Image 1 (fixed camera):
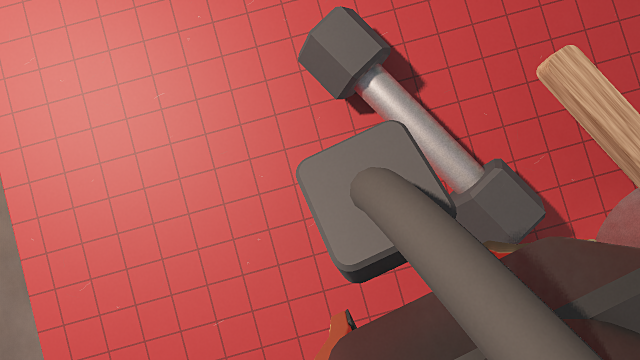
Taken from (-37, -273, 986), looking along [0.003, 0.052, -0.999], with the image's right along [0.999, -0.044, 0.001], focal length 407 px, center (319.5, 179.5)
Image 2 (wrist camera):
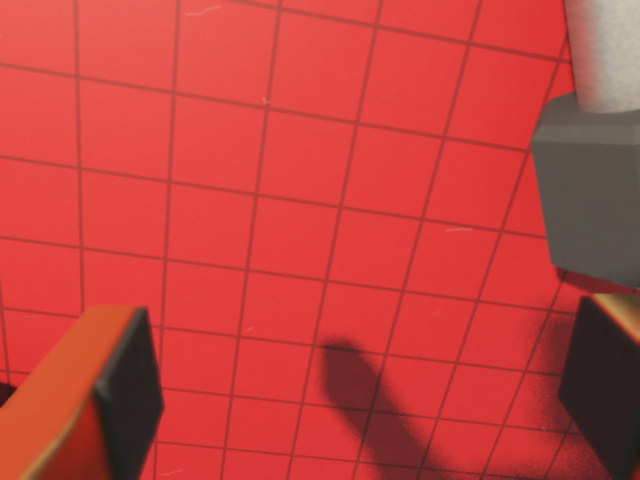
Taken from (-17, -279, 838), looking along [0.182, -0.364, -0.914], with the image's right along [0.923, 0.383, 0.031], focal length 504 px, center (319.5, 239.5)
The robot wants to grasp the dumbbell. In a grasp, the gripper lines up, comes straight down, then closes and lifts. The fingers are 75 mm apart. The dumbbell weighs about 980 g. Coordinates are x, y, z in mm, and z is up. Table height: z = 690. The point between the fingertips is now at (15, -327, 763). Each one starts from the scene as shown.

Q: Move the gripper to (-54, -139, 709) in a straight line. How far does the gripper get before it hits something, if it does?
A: About 129 mm

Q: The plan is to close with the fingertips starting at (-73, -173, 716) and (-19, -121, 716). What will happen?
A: The fingers miss it, and close on air.

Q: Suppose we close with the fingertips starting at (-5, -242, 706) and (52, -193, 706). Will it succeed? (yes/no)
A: yes
